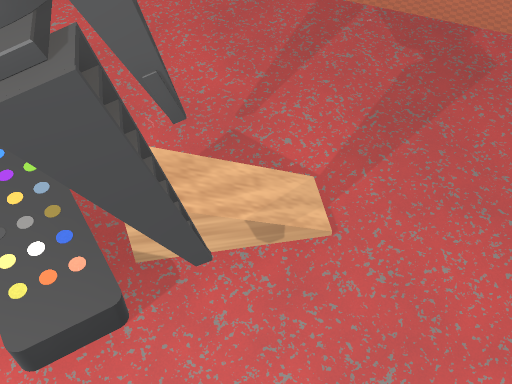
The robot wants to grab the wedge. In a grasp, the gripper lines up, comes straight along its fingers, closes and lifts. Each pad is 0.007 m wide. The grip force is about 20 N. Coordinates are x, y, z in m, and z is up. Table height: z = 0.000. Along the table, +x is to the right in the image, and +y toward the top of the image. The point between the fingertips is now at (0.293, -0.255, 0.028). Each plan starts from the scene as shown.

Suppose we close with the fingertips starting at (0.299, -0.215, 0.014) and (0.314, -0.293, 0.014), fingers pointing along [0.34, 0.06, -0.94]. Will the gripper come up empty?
No

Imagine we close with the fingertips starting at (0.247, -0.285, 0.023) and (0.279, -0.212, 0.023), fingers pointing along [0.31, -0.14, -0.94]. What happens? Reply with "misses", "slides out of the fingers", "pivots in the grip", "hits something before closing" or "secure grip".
slides out of the fingers

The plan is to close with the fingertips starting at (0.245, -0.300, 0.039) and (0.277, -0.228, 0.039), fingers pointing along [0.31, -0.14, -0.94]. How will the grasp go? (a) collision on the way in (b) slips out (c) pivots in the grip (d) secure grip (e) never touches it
b

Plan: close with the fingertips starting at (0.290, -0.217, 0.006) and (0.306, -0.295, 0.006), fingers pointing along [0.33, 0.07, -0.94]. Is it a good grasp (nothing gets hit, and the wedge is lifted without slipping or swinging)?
Yes.

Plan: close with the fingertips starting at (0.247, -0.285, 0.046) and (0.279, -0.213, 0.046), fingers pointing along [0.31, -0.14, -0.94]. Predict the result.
The fingers miss it, and close on air.

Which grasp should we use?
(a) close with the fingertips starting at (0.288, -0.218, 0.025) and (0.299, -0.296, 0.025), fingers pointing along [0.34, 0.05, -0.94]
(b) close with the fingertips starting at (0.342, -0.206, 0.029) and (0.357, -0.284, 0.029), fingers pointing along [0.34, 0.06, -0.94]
(a)

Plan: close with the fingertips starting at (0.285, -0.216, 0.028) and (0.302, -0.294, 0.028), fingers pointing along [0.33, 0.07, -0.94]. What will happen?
It's held firmly, and lifts cleanly.
